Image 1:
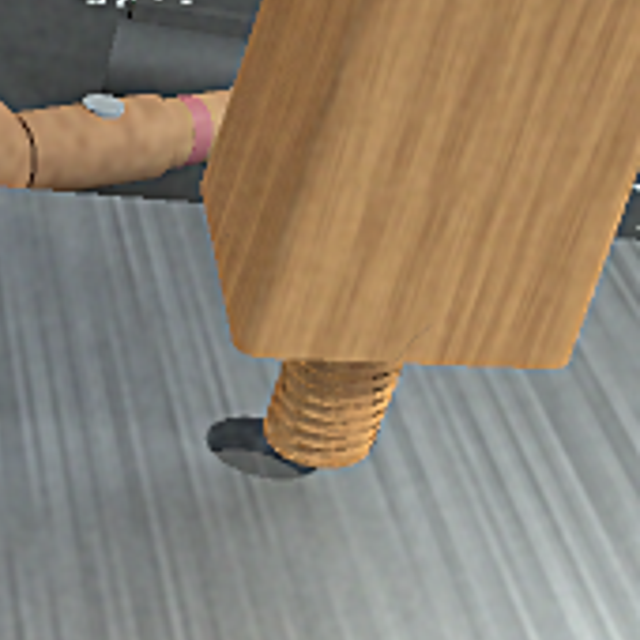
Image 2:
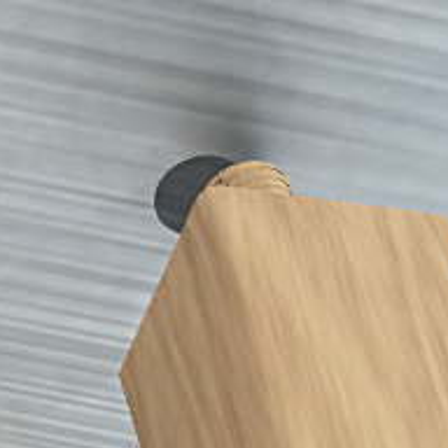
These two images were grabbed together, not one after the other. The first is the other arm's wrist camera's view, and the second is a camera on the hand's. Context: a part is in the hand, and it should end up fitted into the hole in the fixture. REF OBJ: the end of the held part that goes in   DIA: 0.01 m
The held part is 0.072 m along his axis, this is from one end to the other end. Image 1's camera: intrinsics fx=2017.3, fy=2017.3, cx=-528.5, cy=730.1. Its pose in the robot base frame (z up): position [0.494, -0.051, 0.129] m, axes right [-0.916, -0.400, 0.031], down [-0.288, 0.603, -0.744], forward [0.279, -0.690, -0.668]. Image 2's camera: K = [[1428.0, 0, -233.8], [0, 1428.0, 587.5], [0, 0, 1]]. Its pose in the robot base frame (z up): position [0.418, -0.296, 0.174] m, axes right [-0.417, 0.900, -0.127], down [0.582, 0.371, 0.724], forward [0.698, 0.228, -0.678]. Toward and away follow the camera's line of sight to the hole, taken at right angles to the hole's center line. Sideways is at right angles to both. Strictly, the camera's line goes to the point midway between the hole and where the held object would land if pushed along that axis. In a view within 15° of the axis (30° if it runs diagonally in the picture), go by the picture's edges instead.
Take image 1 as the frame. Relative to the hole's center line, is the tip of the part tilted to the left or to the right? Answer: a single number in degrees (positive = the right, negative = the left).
1
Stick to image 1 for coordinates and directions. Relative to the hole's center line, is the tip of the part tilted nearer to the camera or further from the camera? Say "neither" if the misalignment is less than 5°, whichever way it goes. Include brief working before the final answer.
Tip at [316, 436]
30 mm back along its center line: [415, 151]
If it were straight, that would be at [429, 131]
The difference has a component of 19.6 px nearer to the camera
At about 5.01 px/mm, that's 19.6 / 5.01 = 3.9 mm
Its tail end leans asin(3.9 / 30) = 7° that way, so its tip points further from the camera
Answer: further
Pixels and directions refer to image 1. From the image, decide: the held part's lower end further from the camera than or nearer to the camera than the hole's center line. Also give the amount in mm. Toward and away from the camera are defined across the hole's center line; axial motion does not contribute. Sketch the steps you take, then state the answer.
Image 1: tip at [316, 436], hole at [263, 447]
Image 2: tip at [243, 196], hole at [201, 196]
Let g be the gap along the axis, d the offset away from image 1's camera, and s the offset to the right in image 1
s ≈ 4.2 mm
In image 1 it looks 2.2 mm out along the axis: 0.86 g + 0.51 d - 0.01 s = 2.2
In image 2 it looks 1.0 mm out along the axis: 0.53 g - 0.62 d - 0.58 s = 1.0
Solving: g = 3.9 mm, d = -2.2 mm
Answer: nearer, 2.2 mm
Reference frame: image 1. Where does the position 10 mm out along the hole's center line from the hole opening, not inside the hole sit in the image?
[294, 356]
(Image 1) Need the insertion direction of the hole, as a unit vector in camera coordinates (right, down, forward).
[-0.03, 0.74, 0.67]
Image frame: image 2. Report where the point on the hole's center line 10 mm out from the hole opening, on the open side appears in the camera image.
[208, 245]
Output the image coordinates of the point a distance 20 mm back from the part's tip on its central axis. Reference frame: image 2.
[280, 313]
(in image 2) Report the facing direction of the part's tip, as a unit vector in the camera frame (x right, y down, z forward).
[0.02, -0.78, 0.63]
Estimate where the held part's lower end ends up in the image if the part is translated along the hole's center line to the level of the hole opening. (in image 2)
[240, 178]
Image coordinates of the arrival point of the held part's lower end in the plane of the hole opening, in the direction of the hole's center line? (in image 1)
[303, 470]
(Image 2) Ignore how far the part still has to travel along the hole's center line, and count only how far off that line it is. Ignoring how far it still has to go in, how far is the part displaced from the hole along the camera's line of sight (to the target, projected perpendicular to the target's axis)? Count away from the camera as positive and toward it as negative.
-1.2 mm
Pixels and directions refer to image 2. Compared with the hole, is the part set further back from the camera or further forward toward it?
Further forward
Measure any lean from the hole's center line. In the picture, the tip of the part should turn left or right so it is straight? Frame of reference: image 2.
right
